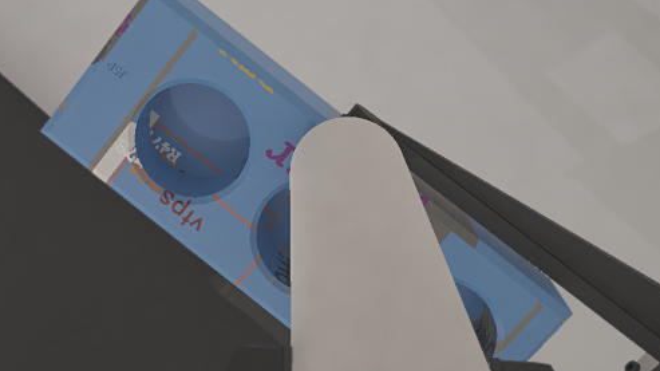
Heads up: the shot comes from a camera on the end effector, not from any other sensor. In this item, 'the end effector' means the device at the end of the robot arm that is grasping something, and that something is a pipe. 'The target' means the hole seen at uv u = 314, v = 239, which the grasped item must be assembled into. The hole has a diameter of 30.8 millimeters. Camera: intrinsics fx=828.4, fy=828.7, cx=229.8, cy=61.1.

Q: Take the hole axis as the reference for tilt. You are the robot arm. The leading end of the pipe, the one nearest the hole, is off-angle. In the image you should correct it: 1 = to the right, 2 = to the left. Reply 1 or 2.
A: 1
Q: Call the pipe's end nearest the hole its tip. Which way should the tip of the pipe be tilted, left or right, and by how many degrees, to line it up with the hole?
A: Right, 3 degrees
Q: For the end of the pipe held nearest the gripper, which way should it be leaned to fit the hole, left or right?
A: left
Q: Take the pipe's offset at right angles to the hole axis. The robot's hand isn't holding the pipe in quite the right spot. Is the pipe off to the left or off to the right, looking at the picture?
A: It's off to the right.
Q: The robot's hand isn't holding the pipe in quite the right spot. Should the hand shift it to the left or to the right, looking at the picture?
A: It should shift it to the left.
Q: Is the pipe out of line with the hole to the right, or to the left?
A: right
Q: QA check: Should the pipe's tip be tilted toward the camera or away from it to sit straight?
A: The tip should be tilted 5° away from the camera.
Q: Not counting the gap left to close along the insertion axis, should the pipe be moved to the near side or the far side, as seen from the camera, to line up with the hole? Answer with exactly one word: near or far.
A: far
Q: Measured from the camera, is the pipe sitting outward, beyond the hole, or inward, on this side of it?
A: Inward
